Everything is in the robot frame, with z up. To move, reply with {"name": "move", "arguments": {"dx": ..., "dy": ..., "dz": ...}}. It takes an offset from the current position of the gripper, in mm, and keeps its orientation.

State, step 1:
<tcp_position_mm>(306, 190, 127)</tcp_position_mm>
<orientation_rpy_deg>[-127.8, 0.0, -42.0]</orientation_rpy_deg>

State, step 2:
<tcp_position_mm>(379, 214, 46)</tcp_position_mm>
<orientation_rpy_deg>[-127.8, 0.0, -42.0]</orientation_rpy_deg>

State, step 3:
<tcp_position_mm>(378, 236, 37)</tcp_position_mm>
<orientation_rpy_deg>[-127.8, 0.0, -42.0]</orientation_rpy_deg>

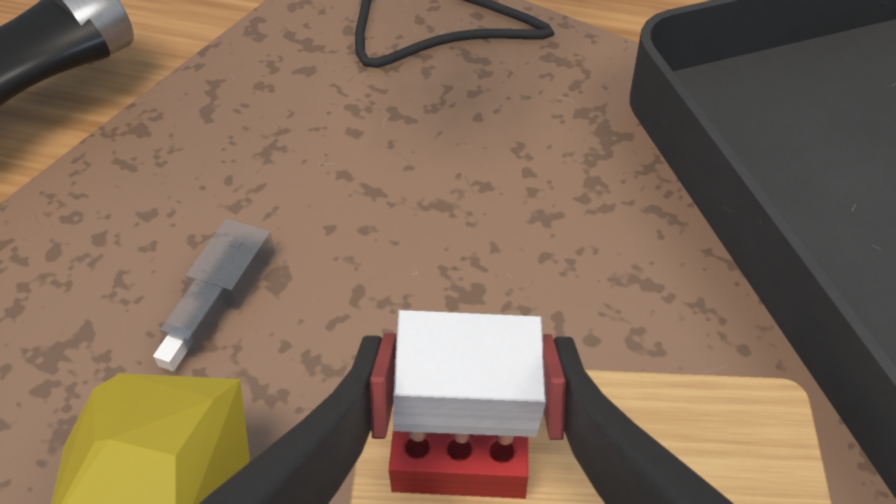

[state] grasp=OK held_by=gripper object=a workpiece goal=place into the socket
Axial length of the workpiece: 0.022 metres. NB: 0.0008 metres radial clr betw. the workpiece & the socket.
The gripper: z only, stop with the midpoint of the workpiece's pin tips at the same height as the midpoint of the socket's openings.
{"name": "move", "arguments": {"dx": 0, "dy": 0, "dz": -5}}
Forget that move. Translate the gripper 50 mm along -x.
{"name": "move", "arguments": {"dx": -50, "dy": 0, "dz": 0}}
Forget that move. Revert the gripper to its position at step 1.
{"name": "move", "arguments": {"dx": -72, "dy": -46, "dz": 90}}
